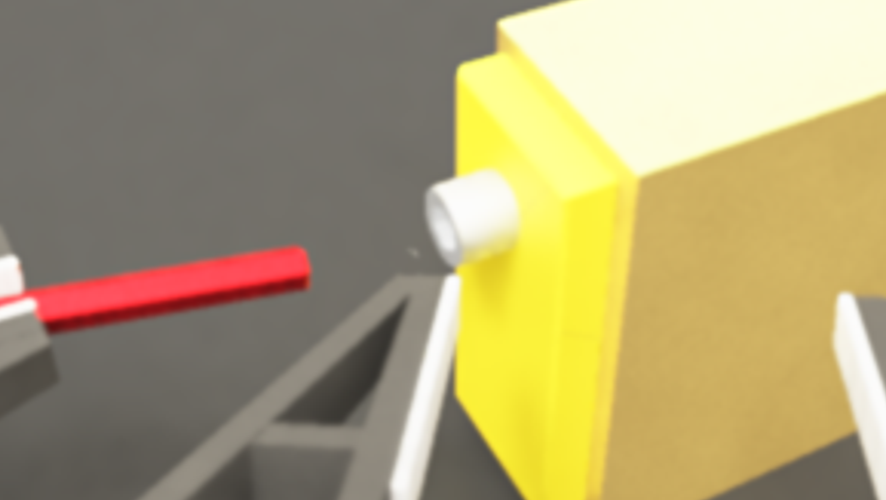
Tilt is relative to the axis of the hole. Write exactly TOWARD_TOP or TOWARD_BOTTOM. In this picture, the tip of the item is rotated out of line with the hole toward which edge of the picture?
TOWARD_BOTTOM
